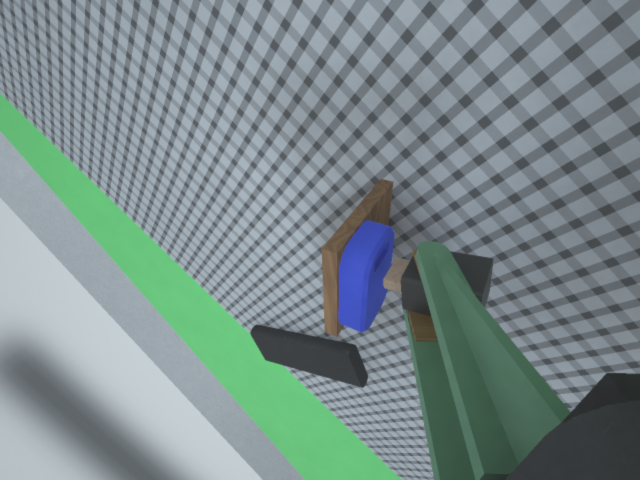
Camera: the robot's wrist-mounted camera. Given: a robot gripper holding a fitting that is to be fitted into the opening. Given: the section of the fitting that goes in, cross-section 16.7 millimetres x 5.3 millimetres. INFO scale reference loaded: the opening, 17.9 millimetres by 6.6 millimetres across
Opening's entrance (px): (381, 256)
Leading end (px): (390, 272)
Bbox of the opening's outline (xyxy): [373, 240, 389, 273]
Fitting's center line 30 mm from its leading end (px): (461, 287)
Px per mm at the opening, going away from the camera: 0.5
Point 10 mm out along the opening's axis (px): (402, 263)
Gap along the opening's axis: 7.1 mm
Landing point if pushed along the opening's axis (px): (375, 267)

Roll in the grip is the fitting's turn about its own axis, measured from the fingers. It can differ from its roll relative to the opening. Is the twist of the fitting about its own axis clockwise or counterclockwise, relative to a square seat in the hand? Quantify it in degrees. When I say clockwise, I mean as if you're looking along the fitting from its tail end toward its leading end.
Counterclockwise, 3.9°

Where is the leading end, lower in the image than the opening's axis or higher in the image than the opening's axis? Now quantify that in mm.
Lower, 5.7 mm

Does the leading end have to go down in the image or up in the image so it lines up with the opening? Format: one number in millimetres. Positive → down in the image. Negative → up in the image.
-5.7

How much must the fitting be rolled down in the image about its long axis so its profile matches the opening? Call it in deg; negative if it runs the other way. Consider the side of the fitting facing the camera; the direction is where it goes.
0.2

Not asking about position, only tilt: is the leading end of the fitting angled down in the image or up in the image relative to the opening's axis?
Down

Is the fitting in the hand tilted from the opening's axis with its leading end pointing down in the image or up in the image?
Down

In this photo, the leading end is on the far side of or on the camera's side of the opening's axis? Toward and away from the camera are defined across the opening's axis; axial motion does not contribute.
Camera's side

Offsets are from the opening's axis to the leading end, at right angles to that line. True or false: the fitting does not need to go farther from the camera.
False

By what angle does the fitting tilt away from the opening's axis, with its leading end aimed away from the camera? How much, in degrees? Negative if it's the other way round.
6.9

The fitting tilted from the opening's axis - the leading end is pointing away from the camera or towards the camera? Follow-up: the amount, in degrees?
Away, 6.9°
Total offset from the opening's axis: 7.8 mm
